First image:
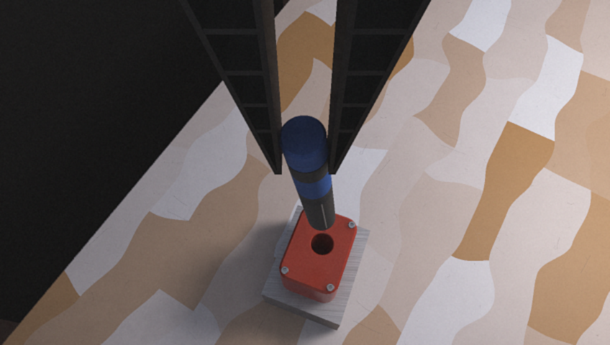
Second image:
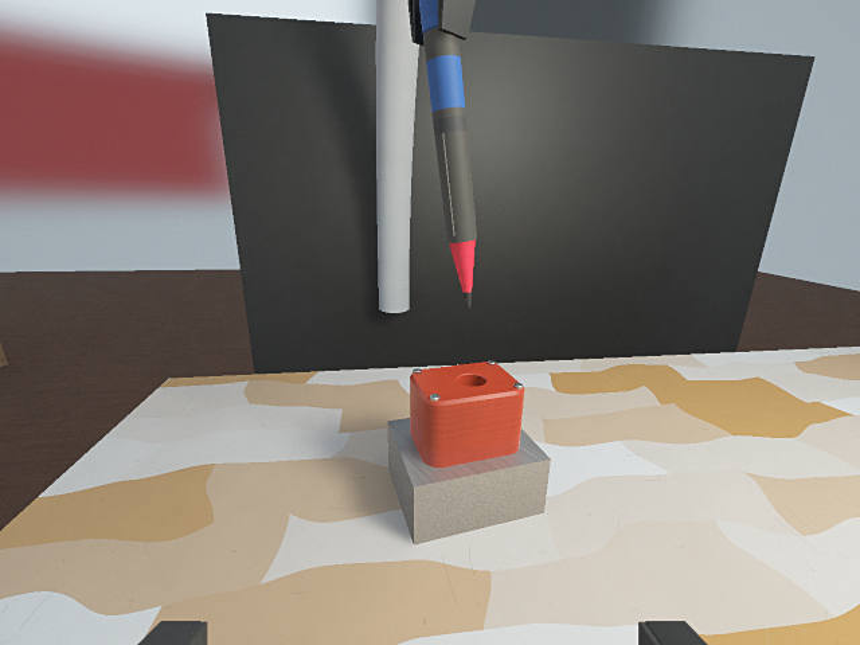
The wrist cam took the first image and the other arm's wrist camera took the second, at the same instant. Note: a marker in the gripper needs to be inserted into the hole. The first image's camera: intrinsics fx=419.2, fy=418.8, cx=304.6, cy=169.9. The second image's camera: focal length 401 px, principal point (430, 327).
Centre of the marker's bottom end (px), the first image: (324, 230)
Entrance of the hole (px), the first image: (322, 243)
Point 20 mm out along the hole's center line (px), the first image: (323, 235)
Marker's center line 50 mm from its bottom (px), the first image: (320, 210)
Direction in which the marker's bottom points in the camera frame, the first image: [0.09, 0.35, 0.93]
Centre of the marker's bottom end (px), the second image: (468, 307)
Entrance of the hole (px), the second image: (471, 379)
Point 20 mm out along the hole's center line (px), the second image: (473, 348)
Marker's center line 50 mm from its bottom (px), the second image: (459, 214)
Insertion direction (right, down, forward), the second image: [-0.01, 0.95, 0.31]
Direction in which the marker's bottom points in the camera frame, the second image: [0.13, 0.95, 0.30]
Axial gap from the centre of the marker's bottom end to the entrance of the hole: 45 mm
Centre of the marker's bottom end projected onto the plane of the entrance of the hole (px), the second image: (465, 381)
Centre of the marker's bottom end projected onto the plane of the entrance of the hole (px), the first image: (322, 250)
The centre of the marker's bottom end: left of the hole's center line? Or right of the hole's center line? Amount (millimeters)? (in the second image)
Left, 3 mm
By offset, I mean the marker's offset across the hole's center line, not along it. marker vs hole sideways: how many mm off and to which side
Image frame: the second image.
3 mm, left
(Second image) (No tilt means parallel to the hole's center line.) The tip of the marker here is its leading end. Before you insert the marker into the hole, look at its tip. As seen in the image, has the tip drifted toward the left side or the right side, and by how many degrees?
The right side, 8 degrees
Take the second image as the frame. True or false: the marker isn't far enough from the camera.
True
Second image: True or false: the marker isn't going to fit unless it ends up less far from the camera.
False
